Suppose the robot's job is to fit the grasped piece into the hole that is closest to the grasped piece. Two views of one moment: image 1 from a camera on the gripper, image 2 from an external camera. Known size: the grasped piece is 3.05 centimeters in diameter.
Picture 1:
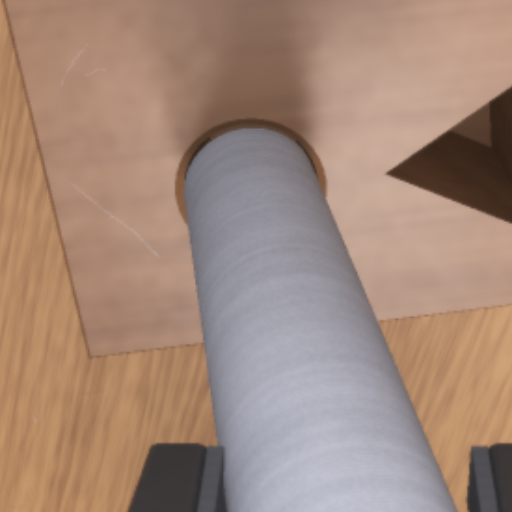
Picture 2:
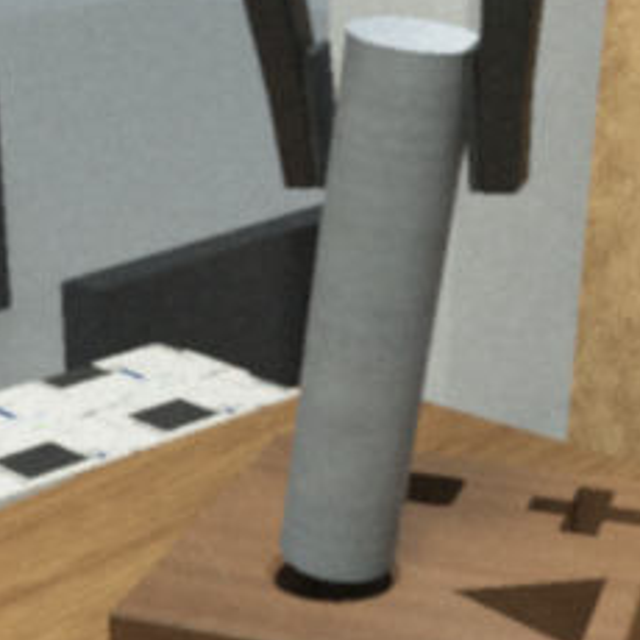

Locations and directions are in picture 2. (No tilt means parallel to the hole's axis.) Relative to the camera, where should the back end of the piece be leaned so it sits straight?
Away from the camera
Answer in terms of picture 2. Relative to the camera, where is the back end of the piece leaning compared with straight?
Toward the camera
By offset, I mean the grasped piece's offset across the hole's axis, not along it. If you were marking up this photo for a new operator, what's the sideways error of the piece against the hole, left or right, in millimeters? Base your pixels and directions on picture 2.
Right, 1 mm
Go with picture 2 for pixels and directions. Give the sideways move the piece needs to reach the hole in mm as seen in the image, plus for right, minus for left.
-1 mm
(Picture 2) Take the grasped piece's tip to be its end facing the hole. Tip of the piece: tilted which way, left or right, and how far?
6° to the left
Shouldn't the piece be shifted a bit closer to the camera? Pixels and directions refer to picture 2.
Yes
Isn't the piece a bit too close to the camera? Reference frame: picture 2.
No
